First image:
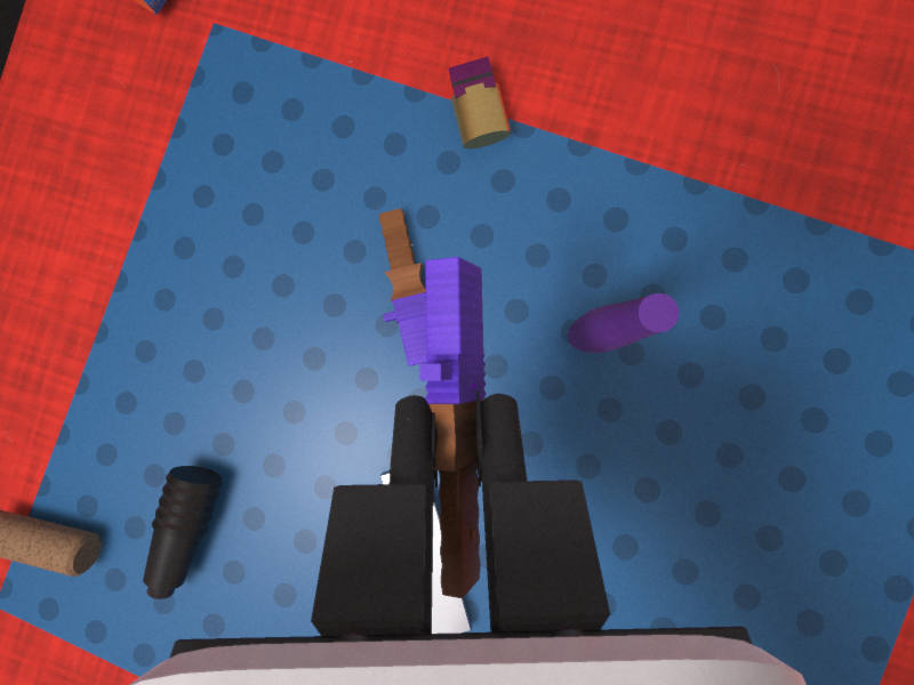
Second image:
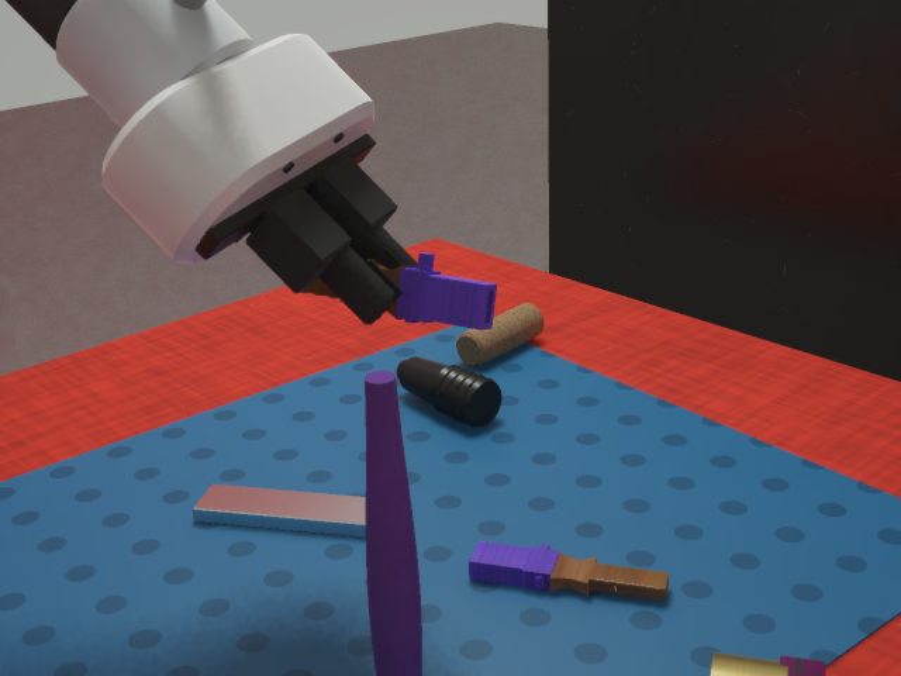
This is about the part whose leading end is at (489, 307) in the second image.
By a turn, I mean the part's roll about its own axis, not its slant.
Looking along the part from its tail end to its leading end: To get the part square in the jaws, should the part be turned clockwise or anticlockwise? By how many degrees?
23.4° clockwise
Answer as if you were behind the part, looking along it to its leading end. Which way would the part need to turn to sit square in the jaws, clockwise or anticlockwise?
Clockwise
